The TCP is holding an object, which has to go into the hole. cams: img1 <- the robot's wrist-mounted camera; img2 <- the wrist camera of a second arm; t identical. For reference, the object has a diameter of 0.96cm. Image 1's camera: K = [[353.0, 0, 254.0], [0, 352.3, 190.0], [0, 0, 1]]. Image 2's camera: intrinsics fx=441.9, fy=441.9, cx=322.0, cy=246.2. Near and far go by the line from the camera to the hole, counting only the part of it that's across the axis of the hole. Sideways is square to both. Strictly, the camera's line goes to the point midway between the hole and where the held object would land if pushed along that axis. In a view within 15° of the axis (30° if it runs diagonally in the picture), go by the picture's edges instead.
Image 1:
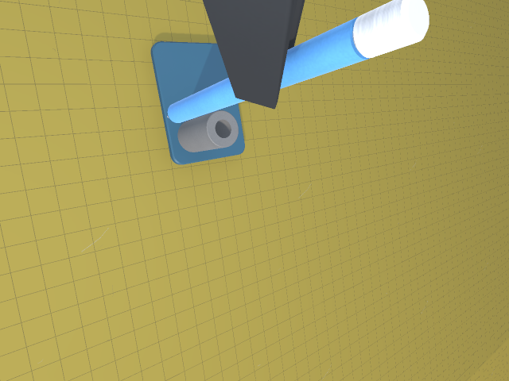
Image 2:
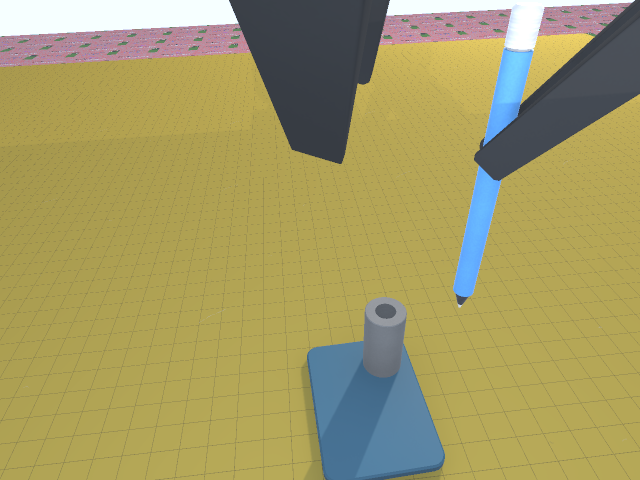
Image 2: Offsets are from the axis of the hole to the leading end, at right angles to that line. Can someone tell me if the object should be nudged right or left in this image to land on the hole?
It should be nudged left.
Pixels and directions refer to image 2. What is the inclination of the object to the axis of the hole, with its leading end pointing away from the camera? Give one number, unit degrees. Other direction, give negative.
0
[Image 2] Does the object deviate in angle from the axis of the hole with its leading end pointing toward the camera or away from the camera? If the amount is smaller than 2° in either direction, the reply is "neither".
neither
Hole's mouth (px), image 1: (223, 128)
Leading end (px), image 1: (168, 116)
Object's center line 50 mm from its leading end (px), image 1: (215, 97)
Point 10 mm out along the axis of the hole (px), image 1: (232, 126)
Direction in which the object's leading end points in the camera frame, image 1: [-0.57, -0.02, 0.82]
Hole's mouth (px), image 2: (385, 311)
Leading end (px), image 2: (459, 307)
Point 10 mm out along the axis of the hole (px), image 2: (386, 297)
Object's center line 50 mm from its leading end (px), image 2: (478, 224)
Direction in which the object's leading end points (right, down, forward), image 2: [0.02, 0.80, 0.60]
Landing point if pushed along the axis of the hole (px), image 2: (457, 315)
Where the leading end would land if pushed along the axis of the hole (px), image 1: (163, 118)
